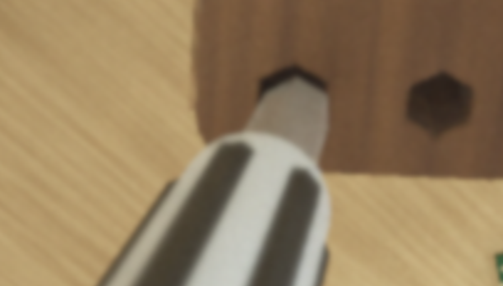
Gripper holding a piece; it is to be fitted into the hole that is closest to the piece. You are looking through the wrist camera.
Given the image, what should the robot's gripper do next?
Swing the piece's rear end 6 deg to the right and 18 deg further from the camera, pivoting on its tip. Twist it 4 deg clockwise, as seen from its rear end. Shift the piece 1 mm to the left. Then guide it straight in.
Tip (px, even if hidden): (296, 110)
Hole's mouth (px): (291, 98)
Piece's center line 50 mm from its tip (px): (251, 213)
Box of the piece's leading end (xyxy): [270, 82, 322, 138]
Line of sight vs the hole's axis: 29 deg
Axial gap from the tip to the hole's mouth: 3 mm
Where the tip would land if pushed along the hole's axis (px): (295, 100)
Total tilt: 19 deg
